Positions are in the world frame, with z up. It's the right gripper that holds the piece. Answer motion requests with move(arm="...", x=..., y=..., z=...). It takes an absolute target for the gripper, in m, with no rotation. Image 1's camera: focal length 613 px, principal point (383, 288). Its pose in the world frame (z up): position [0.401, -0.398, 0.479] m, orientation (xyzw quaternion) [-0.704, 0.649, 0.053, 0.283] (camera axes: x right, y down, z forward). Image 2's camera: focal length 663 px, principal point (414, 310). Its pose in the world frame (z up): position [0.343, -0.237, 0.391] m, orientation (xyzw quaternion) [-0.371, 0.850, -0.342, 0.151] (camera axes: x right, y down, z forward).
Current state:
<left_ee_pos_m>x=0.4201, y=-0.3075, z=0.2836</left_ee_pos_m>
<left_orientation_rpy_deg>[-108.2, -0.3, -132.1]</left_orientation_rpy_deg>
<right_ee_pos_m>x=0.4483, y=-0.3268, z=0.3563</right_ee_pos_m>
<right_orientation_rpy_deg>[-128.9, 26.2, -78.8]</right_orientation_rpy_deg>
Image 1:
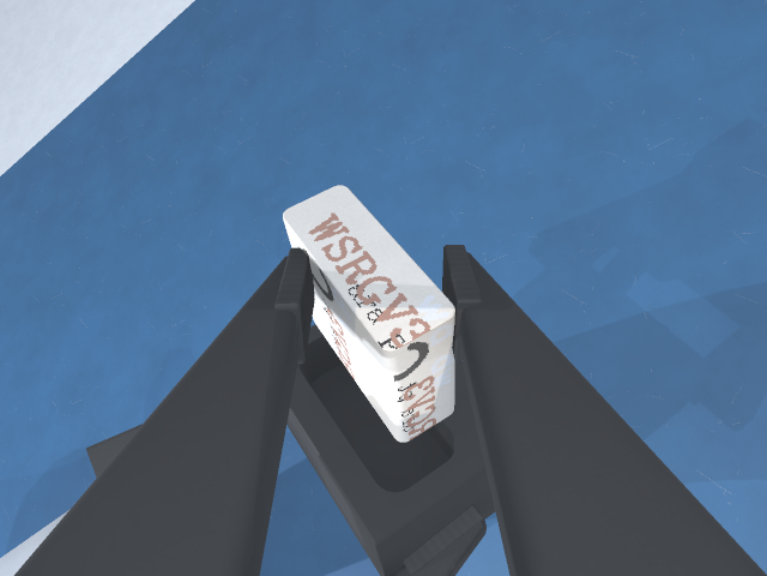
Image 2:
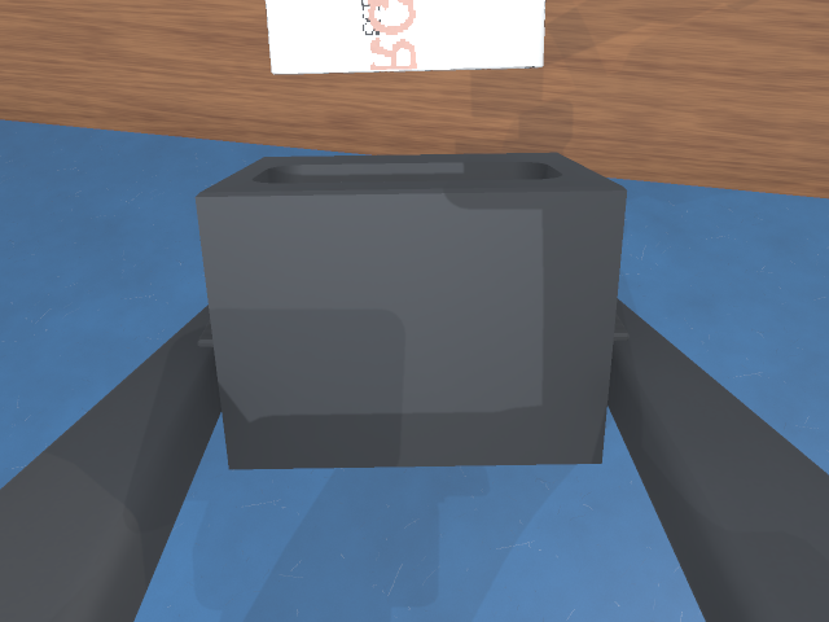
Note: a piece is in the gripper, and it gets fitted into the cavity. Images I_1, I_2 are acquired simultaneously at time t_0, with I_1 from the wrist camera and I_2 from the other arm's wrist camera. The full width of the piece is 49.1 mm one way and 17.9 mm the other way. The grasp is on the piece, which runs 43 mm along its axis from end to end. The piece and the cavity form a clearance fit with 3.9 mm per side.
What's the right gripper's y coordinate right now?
-0.3268

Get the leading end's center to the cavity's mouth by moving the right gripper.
move(arm="right", x=0.4395, y=-0.3184, z=0.3420)

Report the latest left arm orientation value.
[-108.2, -0.3, -132.1]
